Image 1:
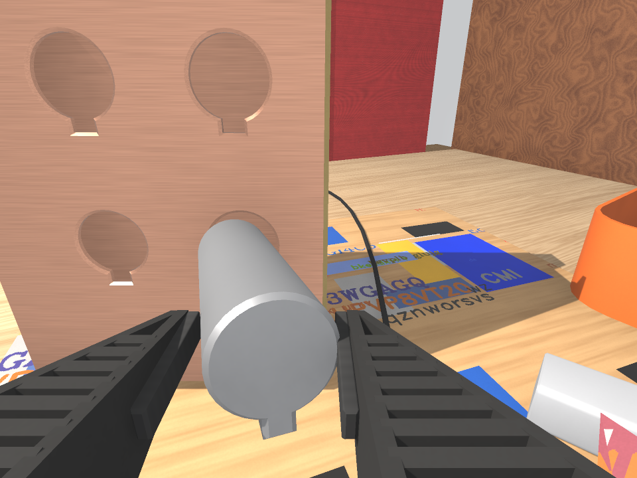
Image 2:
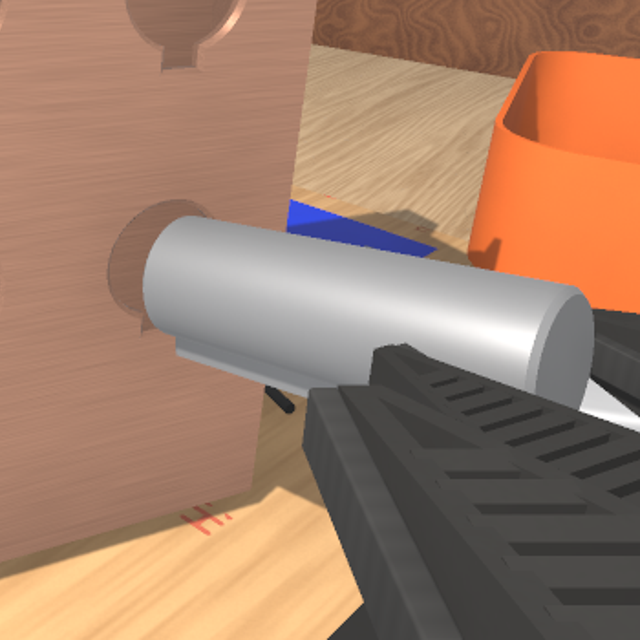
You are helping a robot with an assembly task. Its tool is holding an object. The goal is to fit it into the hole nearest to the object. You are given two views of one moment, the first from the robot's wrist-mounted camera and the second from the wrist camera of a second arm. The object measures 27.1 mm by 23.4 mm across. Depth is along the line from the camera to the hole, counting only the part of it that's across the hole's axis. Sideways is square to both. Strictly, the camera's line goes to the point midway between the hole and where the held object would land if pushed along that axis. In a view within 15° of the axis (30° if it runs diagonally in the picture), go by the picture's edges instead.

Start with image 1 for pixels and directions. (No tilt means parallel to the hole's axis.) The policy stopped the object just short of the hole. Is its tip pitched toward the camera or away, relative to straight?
Its tip is pitched away from the camera.
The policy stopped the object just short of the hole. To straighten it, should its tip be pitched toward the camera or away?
Its tip should be pitched toward the camera.
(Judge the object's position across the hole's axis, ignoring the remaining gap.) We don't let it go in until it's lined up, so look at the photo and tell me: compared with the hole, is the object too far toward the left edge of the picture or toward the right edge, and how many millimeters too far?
Toward the left edge, 2 mm
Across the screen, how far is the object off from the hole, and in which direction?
2 mm to the left
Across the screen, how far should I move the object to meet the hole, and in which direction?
2 mm to the right
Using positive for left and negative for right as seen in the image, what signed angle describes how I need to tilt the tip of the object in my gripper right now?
-12°
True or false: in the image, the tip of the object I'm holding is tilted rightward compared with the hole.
False
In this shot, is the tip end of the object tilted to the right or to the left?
It's tilted to the left.
